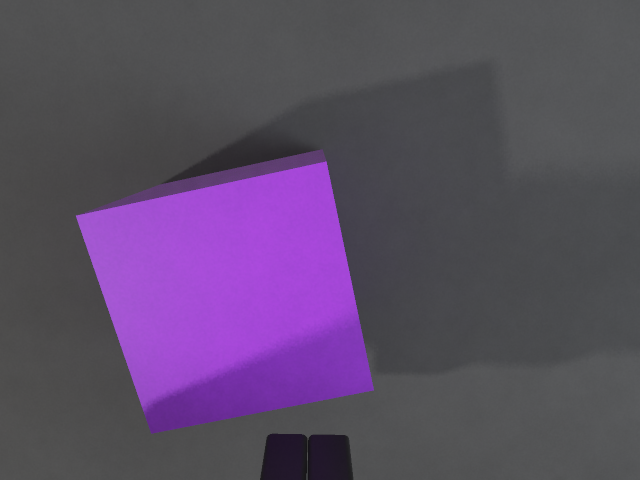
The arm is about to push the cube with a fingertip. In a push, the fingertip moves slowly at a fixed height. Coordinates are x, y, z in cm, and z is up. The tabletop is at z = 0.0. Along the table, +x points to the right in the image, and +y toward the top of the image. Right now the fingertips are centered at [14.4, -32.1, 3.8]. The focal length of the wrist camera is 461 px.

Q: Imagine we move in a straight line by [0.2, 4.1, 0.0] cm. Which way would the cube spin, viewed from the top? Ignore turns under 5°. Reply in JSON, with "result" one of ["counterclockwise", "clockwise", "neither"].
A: {"result": "counterclockwise"}
